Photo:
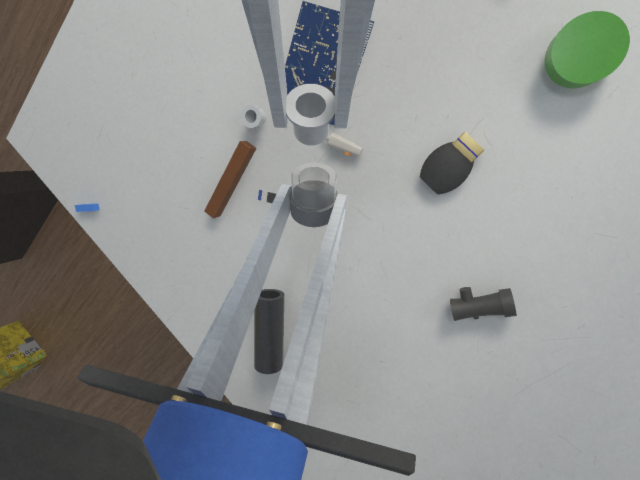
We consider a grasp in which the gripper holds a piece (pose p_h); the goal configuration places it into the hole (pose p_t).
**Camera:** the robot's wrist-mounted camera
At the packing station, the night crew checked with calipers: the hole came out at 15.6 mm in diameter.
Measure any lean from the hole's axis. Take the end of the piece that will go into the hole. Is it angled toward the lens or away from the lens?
Away from the lens
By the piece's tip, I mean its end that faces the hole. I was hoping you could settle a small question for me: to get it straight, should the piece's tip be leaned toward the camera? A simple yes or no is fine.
Yes
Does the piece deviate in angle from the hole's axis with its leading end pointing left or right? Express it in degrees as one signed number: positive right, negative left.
0
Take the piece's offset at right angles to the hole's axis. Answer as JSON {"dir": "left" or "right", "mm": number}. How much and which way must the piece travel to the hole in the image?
{"dir": "right", "mm": 1}
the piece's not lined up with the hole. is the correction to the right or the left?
to the right
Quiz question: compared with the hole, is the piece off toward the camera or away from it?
Toward it
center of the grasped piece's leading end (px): (311, 130)
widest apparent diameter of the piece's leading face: 35 px
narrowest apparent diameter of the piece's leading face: 30 px
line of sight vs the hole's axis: 52°
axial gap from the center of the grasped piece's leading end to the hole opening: 29 mm
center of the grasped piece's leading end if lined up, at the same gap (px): (314, 124)
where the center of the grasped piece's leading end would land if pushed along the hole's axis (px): (311, 182)
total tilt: 24°
